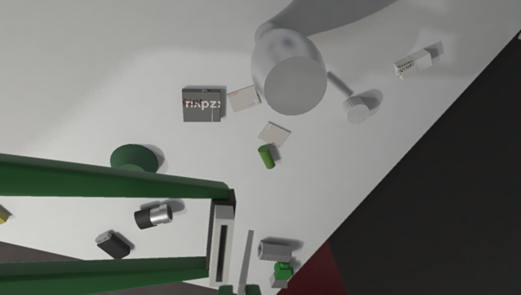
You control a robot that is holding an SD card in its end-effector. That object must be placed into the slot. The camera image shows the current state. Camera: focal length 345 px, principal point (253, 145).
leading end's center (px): (247, 256)
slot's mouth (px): (221, 254)
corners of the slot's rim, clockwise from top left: (221, 224), (228, 225), (222, 282), (215, 281)
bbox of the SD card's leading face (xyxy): [241, 229, 254, 283]
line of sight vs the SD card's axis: 34°
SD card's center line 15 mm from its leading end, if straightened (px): (251, 279)
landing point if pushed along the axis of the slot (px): (247, 255)
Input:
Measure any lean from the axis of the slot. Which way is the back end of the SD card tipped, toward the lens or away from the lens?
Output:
Away from the lens
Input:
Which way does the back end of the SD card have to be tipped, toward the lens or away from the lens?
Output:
Toward the lens
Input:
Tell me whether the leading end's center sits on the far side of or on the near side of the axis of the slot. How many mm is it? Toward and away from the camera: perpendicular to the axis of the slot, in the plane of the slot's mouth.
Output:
2.2 mm to the far side
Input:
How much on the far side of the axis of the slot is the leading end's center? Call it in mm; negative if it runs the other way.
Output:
2.2
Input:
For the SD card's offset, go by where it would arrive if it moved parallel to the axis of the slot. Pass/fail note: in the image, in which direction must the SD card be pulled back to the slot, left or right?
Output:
Left
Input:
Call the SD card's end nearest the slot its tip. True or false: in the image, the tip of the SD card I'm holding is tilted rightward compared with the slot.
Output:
True
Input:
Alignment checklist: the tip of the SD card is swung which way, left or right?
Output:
right
